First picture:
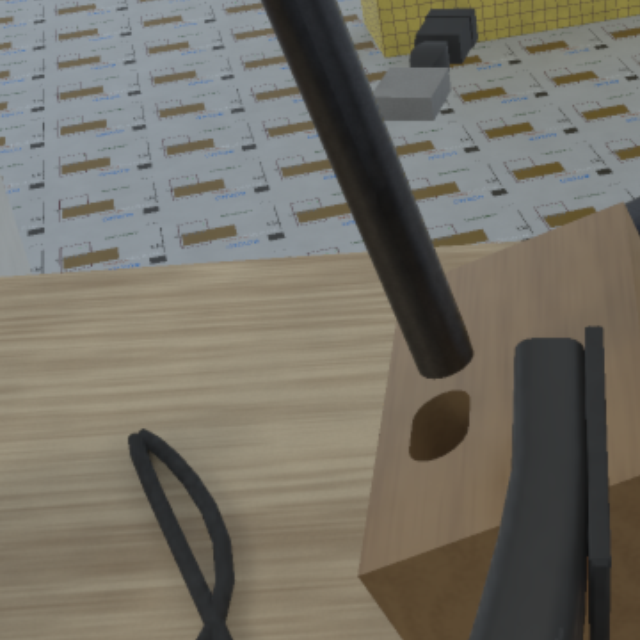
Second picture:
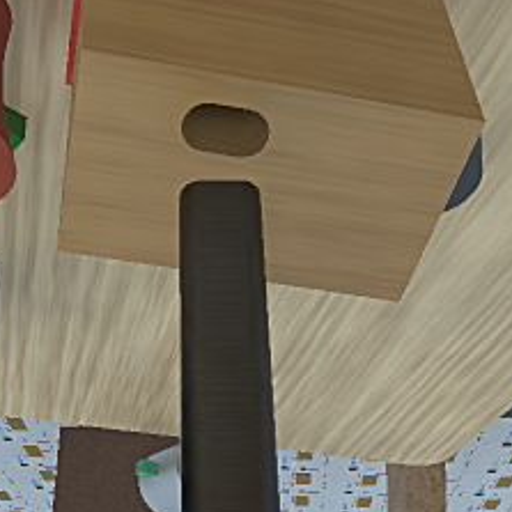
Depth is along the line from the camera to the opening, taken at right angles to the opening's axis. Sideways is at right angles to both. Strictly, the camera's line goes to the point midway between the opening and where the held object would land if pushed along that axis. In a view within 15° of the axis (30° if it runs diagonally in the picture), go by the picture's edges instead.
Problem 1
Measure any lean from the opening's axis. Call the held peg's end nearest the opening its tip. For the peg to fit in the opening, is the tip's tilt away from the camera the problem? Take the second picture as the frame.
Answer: No

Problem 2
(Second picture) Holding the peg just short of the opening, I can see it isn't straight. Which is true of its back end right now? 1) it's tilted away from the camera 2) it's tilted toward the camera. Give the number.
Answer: 1

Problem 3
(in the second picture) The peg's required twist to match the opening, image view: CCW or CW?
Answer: CW

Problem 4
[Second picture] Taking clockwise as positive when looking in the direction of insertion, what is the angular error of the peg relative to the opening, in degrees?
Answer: -11°

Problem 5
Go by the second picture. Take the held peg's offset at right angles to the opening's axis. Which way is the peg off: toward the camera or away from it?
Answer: Away from the camera, 6 mm.

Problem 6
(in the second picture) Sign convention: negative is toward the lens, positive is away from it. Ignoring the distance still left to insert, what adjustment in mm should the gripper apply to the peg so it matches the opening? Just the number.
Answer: -6

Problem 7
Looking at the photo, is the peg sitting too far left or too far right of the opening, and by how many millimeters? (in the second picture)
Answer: Too far left, 2 mm
